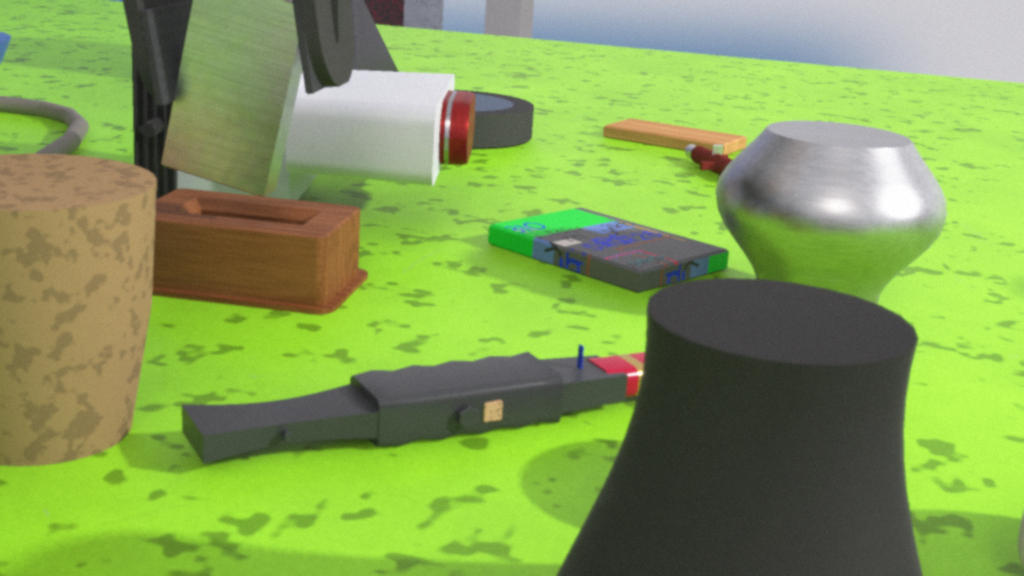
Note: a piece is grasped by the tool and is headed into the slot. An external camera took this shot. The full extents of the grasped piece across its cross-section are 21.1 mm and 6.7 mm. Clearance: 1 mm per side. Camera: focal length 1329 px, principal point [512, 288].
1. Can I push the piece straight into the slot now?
Not yet. Swing the piece's top 11 degrees left and 4 degrees farther from the camera, pivoting on its tip. Move the piece 5.6 mm right and 4.8 mm farther from the camera. Then guide it straight in.
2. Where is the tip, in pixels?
[218, 178]
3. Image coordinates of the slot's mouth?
[247, 210]
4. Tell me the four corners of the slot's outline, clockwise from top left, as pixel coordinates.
[183, 209], [201, 200], [310, 211], [296, 221]
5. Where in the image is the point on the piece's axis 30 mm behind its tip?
[250, 27]
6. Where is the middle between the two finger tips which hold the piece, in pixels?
[254, 91]
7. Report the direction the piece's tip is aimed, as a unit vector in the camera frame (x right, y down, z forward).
[-0.27, 0.91, 0.31]
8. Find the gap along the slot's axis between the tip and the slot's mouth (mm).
7.6 mm
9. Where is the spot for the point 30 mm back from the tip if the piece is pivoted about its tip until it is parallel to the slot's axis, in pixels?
[218, 21]
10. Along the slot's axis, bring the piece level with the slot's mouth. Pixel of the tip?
[218, 216]
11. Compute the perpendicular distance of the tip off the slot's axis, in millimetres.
7.4 mm
